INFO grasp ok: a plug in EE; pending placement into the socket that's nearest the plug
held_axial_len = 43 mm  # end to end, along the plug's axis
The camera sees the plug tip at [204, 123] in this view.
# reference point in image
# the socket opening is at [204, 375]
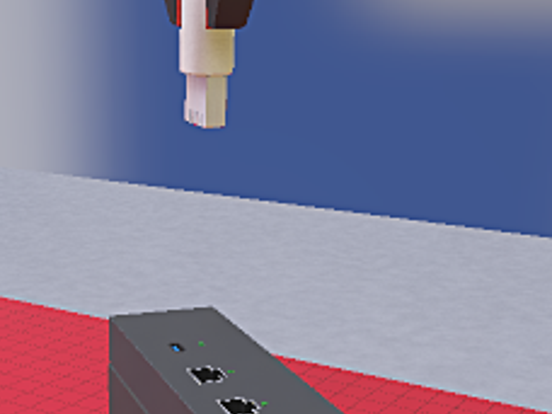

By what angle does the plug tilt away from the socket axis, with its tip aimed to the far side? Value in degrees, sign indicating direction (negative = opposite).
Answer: 4
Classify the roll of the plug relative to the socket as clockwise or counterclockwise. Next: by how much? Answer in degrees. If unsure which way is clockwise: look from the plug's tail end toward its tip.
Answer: Unclear from this view: probably between 2° clockwise and 27° counterclockwise. I'd look again from closer, or from another side.
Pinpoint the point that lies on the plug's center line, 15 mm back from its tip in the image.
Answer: [206, 72]
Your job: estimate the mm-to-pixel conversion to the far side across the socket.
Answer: 1.1
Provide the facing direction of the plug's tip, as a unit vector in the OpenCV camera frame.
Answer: [-0.04, 0.94, 0.34]
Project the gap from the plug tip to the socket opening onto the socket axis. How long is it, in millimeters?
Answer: 78 mm
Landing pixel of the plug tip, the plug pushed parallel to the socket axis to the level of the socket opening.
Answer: [203, 373]
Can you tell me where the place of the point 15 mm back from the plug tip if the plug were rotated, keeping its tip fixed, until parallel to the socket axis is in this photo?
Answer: [205, 72]
